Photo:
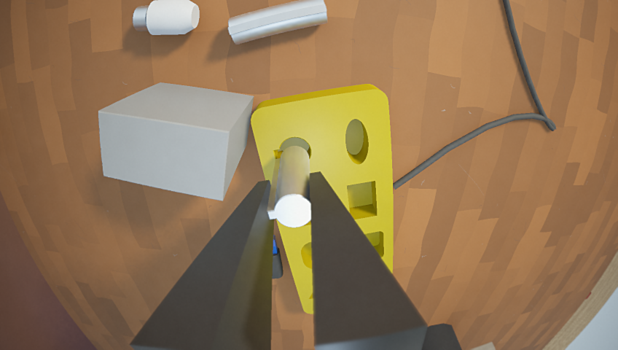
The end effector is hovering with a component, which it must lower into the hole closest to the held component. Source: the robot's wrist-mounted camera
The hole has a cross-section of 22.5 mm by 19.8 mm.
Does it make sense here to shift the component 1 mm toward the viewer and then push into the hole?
Yes. It's already straight, so go ahead.
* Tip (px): [294, 158]
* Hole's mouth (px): [294, 152]
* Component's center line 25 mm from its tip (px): [294, 178]
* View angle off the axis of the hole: 23°
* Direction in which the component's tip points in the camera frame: [-0.03, -0.46, 0.89]
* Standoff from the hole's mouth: 8 mm
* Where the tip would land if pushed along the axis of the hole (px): [294, 154]
